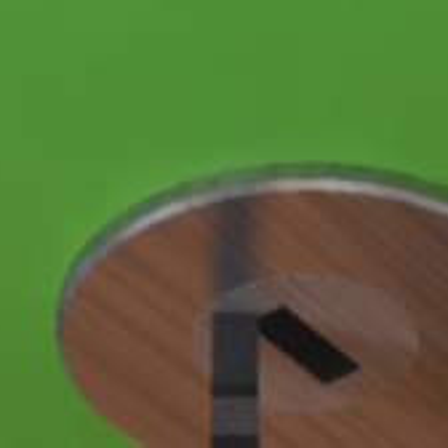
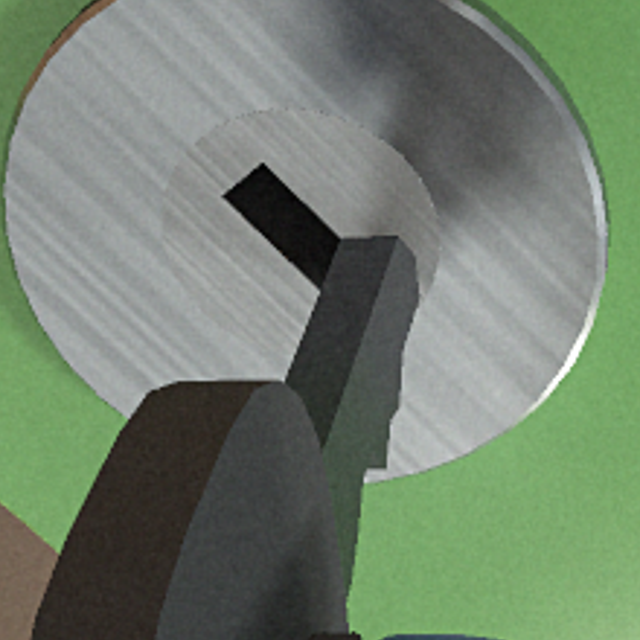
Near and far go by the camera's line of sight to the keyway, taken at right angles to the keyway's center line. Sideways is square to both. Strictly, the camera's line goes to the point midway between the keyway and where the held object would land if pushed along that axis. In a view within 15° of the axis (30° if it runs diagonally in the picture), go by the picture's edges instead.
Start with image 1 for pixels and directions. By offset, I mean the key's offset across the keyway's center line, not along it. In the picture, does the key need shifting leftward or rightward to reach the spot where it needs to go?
It needs shifting rightward.

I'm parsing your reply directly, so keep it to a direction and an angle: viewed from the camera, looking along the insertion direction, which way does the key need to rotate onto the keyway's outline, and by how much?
counterclockwise 38°

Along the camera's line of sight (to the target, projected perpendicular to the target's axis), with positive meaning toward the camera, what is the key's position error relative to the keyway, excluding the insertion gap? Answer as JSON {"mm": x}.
{"mm": 2.5}

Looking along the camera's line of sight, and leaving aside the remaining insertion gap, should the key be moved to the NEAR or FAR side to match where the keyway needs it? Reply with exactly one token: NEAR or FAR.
FAR
